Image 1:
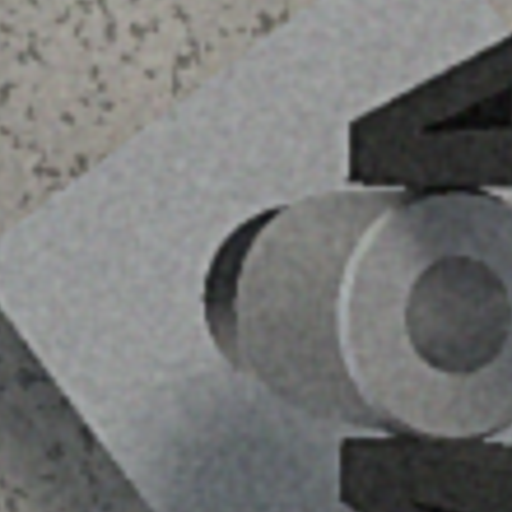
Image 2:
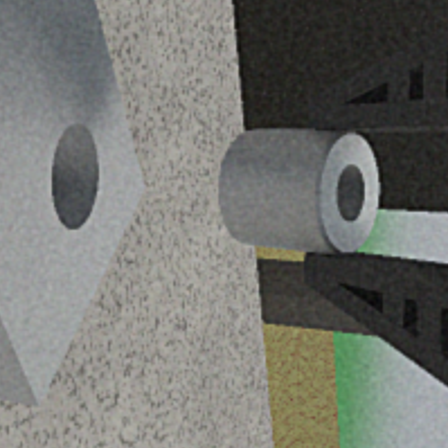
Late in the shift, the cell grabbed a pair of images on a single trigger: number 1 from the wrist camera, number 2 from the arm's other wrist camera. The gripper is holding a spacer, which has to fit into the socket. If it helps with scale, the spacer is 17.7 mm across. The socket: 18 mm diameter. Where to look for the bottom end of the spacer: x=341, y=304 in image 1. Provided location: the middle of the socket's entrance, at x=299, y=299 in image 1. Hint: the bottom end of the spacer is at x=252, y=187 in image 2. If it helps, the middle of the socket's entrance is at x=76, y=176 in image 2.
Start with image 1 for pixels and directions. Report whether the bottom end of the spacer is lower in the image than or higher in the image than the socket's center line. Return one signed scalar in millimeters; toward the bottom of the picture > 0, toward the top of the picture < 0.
-0.5

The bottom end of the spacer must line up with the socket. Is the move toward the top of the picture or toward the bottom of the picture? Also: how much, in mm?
Down, 0.5 mm

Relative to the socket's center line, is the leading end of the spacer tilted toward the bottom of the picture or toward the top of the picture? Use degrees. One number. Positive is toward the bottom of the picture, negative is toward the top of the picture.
-1

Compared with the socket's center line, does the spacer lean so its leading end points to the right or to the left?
Left

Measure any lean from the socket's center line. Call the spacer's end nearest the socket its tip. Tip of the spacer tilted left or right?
Left
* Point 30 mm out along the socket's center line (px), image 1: x=350, y=311
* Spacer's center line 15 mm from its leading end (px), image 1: x=447, y=314
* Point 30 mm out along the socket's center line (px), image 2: x=252, y=184
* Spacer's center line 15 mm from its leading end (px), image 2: x=342, y=192
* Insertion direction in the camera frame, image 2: [-0.90, -0.02, 0.43]
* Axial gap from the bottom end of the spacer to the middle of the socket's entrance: 29.9 mm
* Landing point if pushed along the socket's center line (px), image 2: x=78, y=179
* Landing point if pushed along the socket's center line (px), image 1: x=292, y=294

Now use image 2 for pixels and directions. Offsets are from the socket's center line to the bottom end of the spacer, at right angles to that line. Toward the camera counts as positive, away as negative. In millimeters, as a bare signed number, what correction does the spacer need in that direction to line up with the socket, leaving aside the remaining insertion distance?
0.7

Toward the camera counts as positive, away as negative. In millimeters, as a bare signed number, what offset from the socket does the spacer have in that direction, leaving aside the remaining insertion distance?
-0.7
